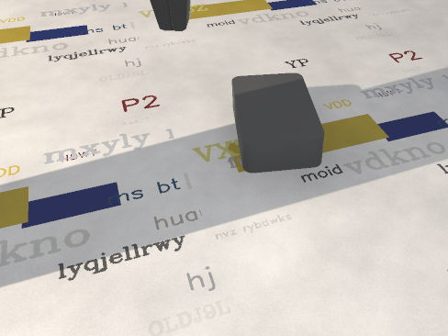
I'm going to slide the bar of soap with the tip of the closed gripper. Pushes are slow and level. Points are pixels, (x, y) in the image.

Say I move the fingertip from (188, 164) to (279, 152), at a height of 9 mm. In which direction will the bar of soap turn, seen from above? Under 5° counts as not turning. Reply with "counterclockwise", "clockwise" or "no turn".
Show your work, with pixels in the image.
In the image, it goes mostly right.
The center of mass is at (274, 119).
The push's line passes below the center of mass.
Pushing right, below the center of mass, turns it counterclockwise.
Answer: counterclockwise
